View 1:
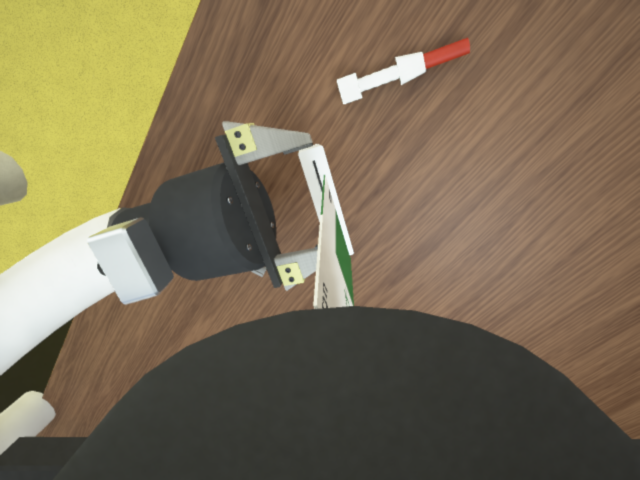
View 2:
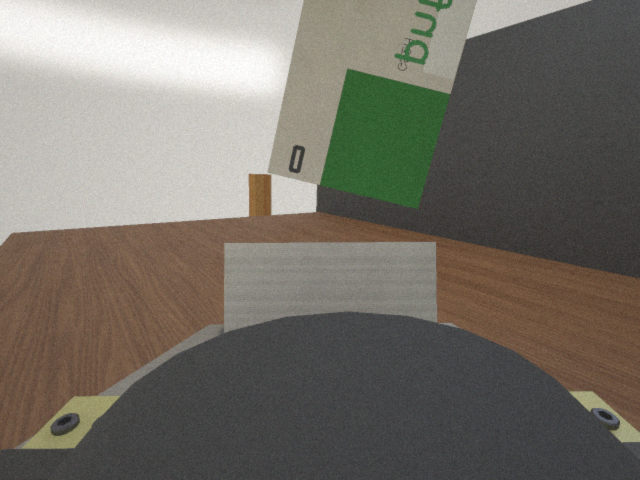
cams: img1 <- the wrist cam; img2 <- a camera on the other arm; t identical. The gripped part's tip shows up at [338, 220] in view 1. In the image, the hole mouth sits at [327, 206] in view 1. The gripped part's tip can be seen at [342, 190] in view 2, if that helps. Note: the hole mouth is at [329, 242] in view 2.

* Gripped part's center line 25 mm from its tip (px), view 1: [338, 247]
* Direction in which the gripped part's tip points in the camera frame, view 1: [0.03, -0.56, 0.83]
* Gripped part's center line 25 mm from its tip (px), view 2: [360, 118]
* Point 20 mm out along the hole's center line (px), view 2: [329, 183]
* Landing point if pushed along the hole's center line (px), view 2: [343, 242]
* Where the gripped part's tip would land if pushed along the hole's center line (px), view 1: [335, 212]
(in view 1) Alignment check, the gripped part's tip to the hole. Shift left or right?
Left
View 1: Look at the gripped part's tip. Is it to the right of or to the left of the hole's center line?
Right
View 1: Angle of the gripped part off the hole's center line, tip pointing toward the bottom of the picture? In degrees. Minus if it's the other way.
-16.1
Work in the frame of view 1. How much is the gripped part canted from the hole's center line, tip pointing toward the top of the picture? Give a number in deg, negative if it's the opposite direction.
16.1
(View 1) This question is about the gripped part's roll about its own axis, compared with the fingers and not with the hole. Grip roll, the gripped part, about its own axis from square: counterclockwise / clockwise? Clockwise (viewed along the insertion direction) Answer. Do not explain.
Counterclockwise
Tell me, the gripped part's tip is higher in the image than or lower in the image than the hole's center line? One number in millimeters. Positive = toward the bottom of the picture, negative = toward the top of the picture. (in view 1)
3.6
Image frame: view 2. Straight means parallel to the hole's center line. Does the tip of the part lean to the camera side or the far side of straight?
It leans to the far side, by 9.2°.
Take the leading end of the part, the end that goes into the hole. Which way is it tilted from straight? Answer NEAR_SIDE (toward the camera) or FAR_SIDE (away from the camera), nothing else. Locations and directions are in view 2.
FAR_SIDE
